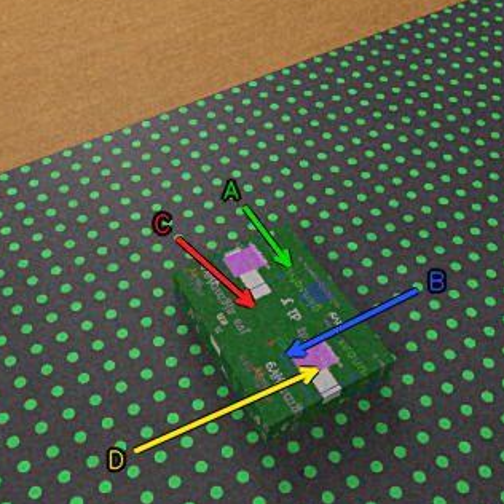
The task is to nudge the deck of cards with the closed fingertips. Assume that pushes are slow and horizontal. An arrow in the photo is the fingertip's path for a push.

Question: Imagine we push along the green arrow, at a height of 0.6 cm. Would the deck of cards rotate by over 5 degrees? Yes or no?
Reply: Yes
